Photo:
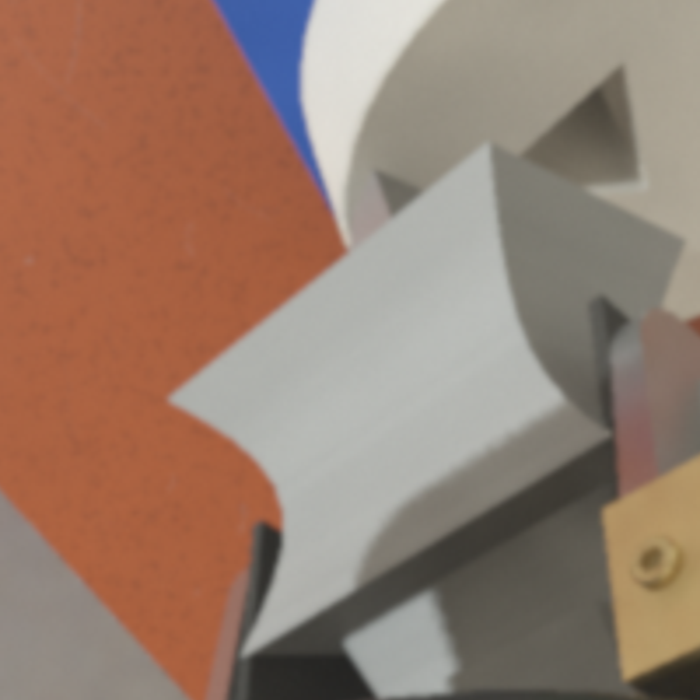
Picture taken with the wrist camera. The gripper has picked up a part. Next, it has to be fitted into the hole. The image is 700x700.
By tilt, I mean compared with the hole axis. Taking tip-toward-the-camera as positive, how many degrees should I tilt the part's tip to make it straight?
-6.1 degrees
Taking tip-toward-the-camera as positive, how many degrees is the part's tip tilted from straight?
6.1 degrees
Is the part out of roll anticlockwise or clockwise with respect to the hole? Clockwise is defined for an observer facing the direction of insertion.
Anticlockwise
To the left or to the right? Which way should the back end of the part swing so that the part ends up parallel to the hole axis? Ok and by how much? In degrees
0.5° left
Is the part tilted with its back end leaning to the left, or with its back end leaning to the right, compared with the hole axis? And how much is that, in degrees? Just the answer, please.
0.5° right
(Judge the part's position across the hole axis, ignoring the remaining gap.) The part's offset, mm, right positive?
-24 mm
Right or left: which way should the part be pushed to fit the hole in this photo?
It should be pushed to the right.
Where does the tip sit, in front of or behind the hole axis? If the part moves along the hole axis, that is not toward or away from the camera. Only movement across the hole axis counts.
In front
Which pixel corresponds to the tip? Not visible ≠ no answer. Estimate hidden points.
(381, 189)
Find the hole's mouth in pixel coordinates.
(579, 154)
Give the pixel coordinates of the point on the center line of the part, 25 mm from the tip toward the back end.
(446, 365)
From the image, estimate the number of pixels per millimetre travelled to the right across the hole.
8.2
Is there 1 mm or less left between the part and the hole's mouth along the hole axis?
Yes
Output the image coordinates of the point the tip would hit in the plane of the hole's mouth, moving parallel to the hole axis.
(380, 186)
